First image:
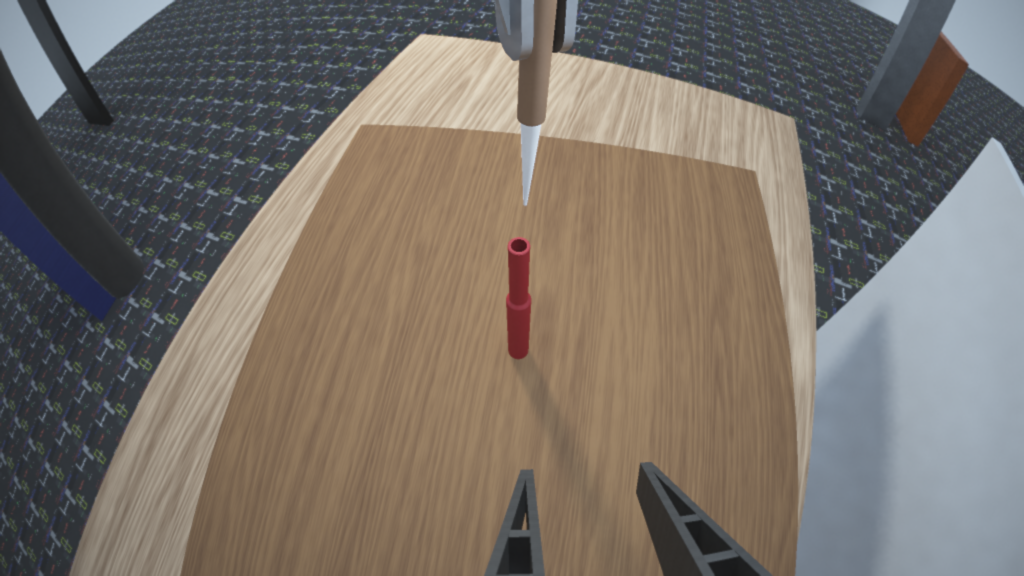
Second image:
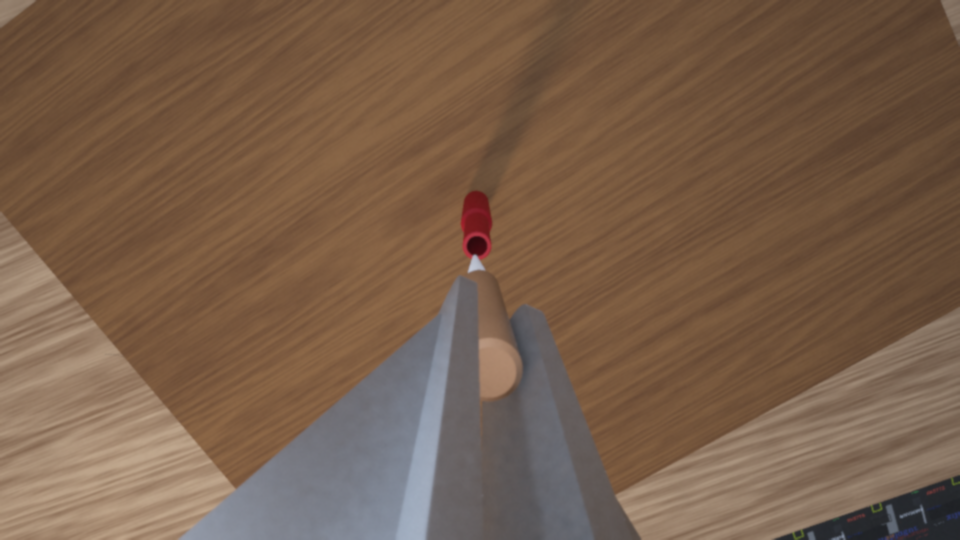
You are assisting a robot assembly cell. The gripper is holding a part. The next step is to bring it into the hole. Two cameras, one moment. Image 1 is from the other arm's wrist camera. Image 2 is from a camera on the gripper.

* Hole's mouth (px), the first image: (518, 245)
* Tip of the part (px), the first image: (525, 204)
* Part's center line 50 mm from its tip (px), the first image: (531, 108)
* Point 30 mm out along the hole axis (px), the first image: (519, 201)
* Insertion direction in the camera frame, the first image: [0.01, 0.52, 0.85]
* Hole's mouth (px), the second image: (477, 246)
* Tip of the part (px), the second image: (474, 257)
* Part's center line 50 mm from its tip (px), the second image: (479, 293)
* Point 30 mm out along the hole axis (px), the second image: (477, 265)
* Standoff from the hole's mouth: 29.5 mm
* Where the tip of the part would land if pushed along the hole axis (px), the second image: (474, 239)
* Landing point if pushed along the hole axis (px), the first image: (524, 247)

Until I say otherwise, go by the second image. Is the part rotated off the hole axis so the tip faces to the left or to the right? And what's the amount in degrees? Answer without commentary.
Left, 1°

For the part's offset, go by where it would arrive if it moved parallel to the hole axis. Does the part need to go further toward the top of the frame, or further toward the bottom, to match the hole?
Further toward the bottom

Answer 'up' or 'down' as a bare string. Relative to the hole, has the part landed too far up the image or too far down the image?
up

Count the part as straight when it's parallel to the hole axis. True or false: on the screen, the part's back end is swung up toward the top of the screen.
True

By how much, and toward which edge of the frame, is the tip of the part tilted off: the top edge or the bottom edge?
3° toward the bottom edge
